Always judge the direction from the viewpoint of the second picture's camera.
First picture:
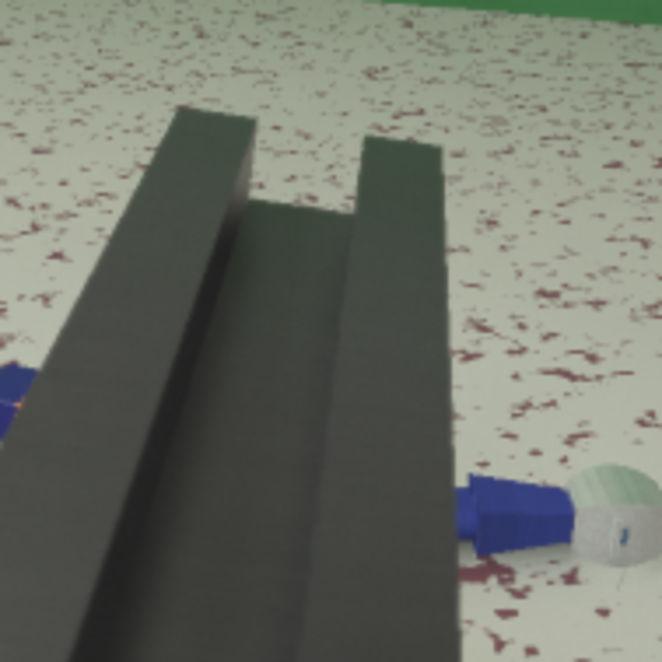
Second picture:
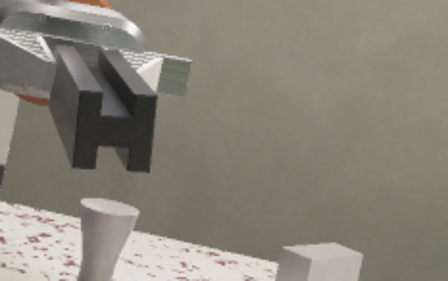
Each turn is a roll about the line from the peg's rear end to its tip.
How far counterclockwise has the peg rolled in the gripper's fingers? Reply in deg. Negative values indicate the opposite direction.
6.1
